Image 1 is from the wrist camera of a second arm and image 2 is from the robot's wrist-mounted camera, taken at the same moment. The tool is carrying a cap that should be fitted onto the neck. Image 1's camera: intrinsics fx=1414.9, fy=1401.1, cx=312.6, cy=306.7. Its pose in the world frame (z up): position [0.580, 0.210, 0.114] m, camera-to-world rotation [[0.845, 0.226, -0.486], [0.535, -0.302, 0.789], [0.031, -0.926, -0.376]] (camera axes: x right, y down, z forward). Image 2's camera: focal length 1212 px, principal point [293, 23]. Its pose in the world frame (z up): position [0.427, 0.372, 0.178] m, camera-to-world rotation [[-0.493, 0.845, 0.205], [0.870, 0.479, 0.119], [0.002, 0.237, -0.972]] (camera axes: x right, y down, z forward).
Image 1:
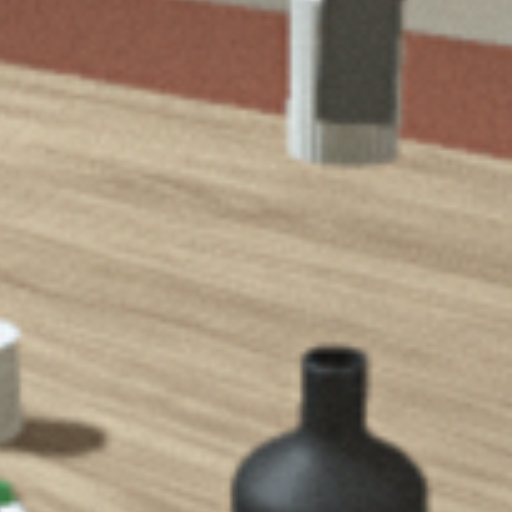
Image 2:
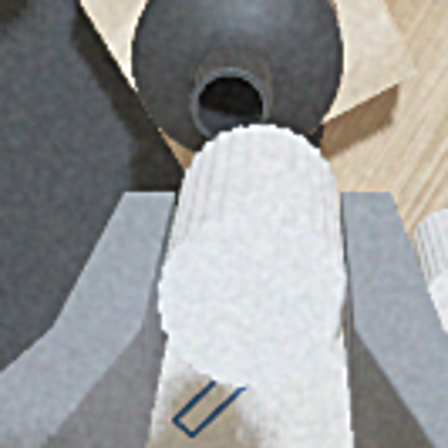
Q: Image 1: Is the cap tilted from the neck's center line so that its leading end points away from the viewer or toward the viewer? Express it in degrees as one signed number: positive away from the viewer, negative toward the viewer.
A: -0.2

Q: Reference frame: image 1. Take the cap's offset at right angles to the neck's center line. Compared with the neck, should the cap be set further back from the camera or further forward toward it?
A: Further forward
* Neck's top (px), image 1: [335, 357]
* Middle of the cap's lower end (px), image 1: [344, 152]
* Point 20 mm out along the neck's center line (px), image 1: [340, 241]
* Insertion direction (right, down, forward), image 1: [-0.03, 0.93, 0.38]
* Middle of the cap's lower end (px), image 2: [259, 199]
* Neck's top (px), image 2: [229, 107]
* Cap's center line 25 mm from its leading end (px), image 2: [253, 301]
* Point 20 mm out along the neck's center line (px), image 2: [221, 158]
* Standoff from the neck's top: 33.1 mm
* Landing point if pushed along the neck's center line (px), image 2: [265, 107]
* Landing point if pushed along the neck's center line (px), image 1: [336, 345]
